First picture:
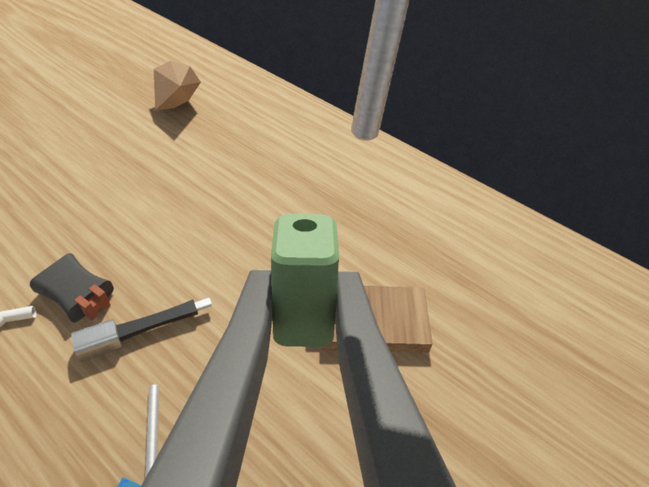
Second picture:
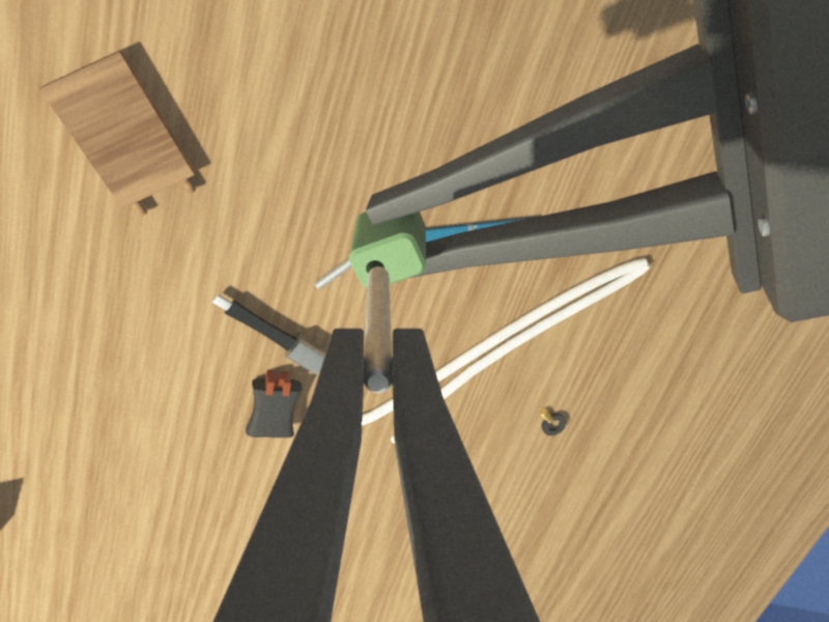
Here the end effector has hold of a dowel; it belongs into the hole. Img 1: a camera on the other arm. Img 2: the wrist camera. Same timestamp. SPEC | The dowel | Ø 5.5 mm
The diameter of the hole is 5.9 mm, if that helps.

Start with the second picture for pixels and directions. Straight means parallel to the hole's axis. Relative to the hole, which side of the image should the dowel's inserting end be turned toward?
Right

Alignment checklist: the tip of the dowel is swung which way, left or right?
left

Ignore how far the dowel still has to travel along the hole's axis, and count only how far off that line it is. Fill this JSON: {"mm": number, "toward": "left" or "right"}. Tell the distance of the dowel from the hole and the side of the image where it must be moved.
{"mm": 1.1, "toward": "left"}

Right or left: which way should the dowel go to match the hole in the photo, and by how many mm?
Left, 1.1 mm

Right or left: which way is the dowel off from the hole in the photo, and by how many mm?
Right, 1.1 mm

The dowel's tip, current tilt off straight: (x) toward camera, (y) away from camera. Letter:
y

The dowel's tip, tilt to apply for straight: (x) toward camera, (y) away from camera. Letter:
x

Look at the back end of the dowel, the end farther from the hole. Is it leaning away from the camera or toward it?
Toward it

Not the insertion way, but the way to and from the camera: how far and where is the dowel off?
13.7 mm too close to the camera
